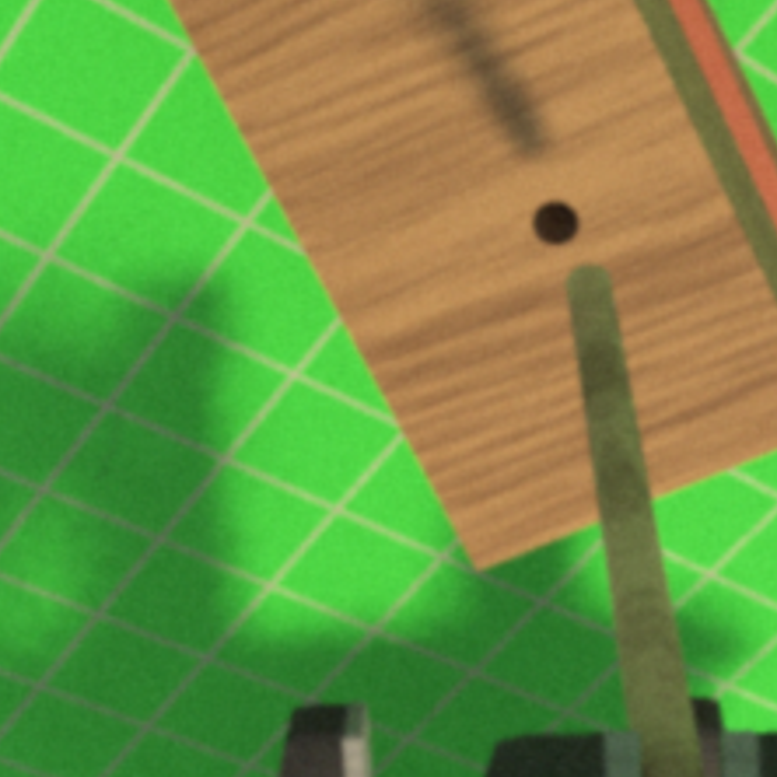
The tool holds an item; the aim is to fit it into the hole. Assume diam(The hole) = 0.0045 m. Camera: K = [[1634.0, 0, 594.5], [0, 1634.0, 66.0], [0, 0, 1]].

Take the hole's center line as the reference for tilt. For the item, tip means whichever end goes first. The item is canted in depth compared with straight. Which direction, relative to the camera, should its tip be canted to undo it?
Away from the camera
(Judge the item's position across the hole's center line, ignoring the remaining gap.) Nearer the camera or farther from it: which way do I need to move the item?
Nearer the camera.
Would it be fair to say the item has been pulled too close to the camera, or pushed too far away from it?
pushed
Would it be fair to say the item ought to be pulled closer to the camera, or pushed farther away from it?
pulled
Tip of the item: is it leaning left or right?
Left.
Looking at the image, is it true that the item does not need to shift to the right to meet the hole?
Yes
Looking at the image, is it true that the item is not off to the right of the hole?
No
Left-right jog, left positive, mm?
4 mm
